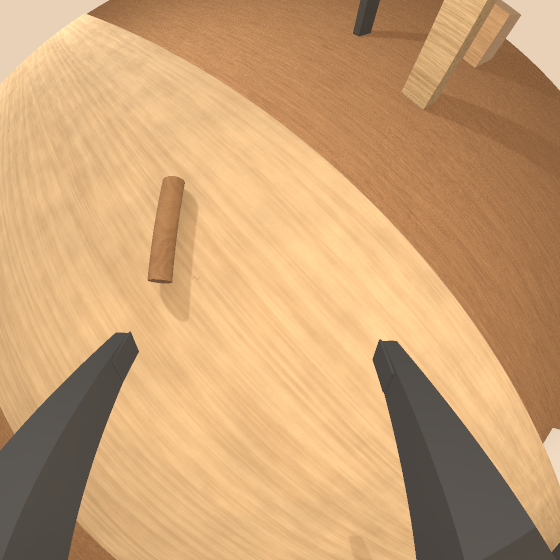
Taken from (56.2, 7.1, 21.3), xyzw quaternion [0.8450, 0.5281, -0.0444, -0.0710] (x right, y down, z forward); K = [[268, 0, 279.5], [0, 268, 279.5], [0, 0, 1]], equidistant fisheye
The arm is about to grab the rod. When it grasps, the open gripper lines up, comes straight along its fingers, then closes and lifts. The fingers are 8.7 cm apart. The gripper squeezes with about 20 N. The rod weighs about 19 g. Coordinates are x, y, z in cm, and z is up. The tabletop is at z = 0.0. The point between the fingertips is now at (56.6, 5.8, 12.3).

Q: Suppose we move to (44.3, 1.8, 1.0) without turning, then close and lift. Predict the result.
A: It's held firmly, and lifts cleanly.

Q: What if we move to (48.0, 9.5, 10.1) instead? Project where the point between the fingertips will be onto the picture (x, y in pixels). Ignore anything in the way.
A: (251, 152)

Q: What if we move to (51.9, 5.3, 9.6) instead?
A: (205, 256)

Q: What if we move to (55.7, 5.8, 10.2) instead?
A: (246, 325)

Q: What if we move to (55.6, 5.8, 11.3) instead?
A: (241, 324)
